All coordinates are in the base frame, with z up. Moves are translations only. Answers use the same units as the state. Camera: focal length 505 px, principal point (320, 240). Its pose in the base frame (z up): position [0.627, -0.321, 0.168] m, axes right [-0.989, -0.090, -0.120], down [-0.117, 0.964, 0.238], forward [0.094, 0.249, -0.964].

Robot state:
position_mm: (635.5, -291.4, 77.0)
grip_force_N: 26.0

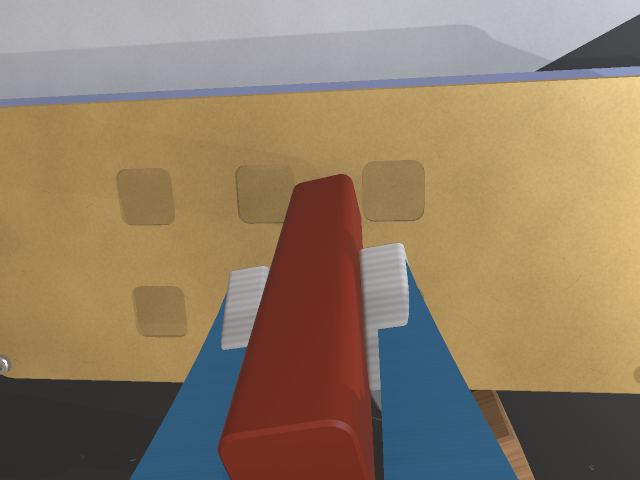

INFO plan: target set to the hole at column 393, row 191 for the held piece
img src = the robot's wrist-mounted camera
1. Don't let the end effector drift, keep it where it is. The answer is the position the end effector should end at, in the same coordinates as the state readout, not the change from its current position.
(635.5, -291.4, 77.0)
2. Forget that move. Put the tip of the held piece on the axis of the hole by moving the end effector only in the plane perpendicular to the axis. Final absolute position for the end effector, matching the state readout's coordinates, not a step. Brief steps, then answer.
Now at (635.5, -291.4, 77.0)
Move by (-16.7, -5.0, 0.0)
x: 635.5 - 16.7 = 618.8
y: -291.4 - 5.0 = -296.4
z: 77.0 + 0.0 = 77.0
Final answer: (618.8, -296.4, 77.0)
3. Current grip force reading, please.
26.0 N
